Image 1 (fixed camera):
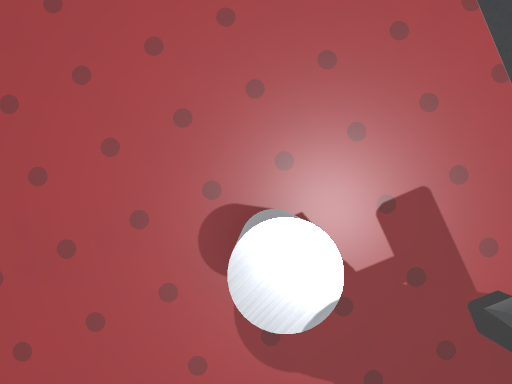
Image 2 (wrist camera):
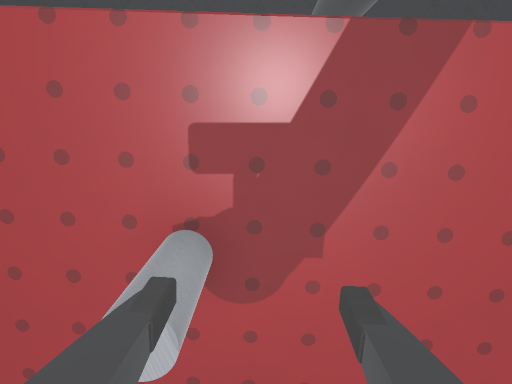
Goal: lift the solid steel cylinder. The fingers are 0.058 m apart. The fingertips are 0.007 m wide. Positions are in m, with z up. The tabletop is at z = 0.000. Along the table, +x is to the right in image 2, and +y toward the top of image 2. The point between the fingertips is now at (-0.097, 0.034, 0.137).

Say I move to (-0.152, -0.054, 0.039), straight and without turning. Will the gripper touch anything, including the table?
Yes.
